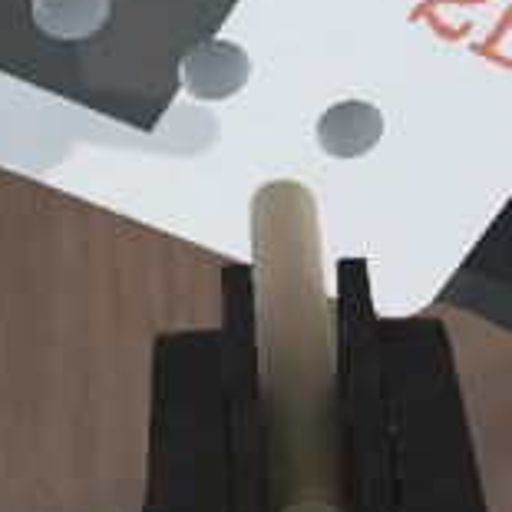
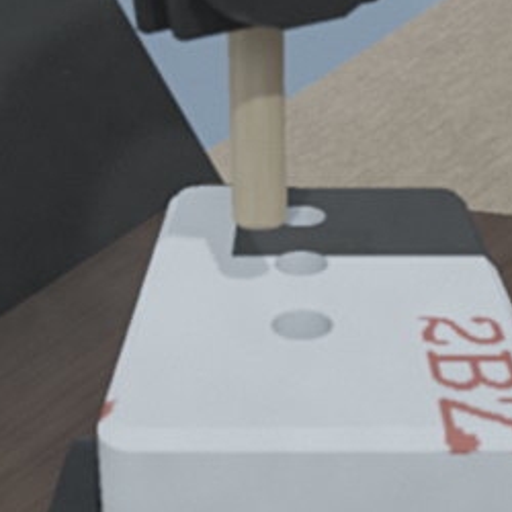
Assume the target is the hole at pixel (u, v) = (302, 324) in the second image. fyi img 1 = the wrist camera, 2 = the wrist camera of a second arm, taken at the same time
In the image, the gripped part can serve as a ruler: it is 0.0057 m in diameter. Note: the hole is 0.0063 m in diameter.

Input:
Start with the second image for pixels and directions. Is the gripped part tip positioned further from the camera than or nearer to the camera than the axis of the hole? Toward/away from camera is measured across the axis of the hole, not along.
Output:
further
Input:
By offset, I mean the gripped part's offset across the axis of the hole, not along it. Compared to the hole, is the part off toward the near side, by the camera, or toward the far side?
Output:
Toward the far side, 6.0 mm.
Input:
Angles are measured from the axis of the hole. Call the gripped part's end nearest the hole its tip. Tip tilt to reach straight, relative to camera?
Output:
6° away from the camera.
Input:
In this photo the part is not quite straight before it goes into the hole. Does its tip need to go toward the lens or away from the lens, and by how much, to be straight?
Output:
Away from the lens, 6°
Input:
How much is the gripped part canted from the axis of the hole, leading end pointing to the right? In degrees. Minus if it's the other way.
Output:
1
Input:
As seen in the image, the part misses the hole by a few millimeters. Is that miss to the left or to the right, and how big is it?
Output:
To the left, 4.3 mm
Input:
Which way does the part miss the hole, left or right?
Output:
left
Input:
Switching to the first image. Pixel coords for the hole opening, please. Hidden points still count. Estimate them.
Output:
[349, 129]
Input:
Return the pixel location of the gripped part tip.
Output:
[282, 203]
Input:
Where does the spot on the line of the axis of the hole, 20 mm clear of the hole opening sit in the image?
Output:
[396, 281]
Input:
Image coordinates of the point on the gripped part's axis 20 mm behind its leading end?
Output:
[296, 371]
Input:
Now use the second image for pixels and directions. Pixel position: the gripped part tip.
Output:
[259, 222]
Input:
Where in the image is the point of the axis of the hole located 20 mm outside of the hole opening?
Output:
[303, 136]
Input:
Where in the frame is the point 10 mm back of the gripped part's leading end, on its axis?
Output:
[257, 128]
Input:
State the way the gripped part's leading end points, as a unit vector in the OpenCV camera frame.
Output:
[0.01, 0.98, 0.21]
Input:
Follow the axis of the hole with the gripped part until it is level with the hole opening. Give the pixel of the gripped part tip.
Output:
[260, 297]
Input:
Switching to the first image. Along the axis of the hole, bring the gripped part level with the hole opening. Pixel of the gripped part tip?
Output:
[268, 142]
